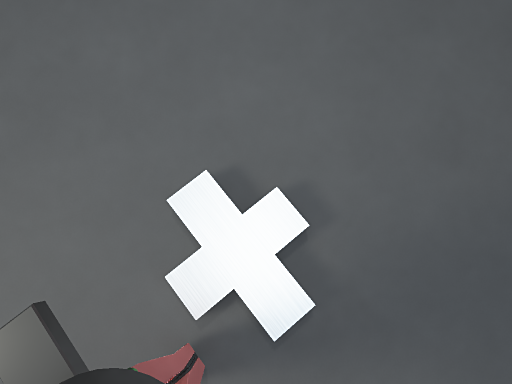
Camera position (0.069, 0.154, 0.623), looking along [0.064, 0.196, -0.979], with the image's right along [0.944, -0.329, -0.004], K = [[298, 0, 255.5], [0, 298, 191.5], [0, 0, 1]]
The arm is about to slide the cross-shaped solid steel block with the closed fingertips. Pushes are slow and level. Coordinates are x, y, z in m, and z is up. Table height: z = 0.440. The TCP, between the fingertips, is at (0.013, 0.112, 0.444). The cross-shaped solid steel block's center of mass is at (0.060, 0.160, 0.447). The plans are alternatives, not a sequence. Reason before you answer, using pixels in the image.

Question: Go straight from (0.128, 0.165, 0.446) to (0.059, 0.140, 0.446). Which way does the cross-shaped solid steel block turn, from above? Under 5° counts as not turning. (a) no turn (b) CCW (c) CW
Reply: Center of mass: (238, 250)
Path: (344, 204) to (248, 285)
Looking along the push, its line passes 0.018 m left of the center of mass.
Pushing on the left turns it clockwise.
Answer: c

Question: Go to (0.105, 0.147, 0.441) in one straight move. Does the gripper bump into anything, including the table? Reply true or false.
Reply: Path of the gripper's tip: (185, 363) to (317, 247)
Height above the table: 0.004 m to 0.001 m
After 0.039 m, a finger hits the cross-shaped solid steel block at (260, 322).
Answer: true

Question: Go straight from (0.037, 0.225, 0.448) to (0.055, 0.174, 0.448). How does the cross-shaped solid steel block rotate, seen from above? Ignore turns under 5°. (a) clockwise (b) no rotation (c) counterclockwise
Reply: Center of mass: (238, 250)
Path: (169, 161) to (223, 229)
The line of the push goes through the center of mass.
That leaves almost no lever to turn it.
Answer: b

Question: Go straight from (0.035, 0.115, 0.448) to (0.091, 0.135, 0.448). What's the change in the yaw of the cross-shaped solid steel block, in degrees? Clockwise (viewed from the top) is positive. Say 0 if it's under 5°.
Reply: Center of mass: (238, 250)
Path: (222, 346) to (305, 274)
Looking along the push, its line passes 0.034 m right of the center of mass.
Pushing on the right turns it counterclockwise.
Answer: -40

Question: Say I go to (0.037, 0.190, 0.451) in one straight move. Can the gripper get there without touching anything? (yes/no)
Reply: Path of the gripper's tip: (185, 363) to (184, 214)
Height above the table: 0.004 m to 0.011 m
After 0.022 m, a finger hits the cross-shaped solid steel block at (198, 317).
Answer: no
